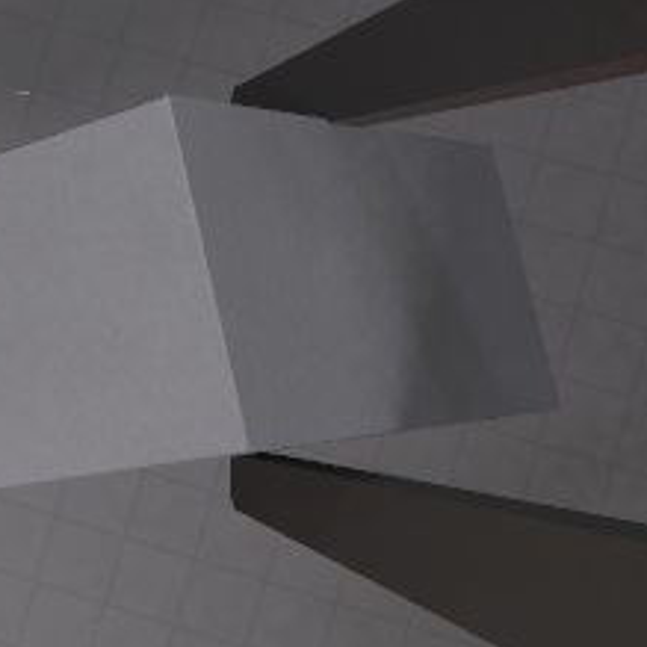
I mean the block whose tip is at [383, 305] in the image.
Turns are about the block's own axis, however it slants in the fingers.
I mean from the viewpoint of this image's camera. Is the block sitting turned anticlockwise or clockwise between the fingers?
anticlockwise
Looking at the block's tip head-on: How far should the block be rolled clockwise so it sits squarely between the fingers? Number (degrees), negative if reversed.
-12.9
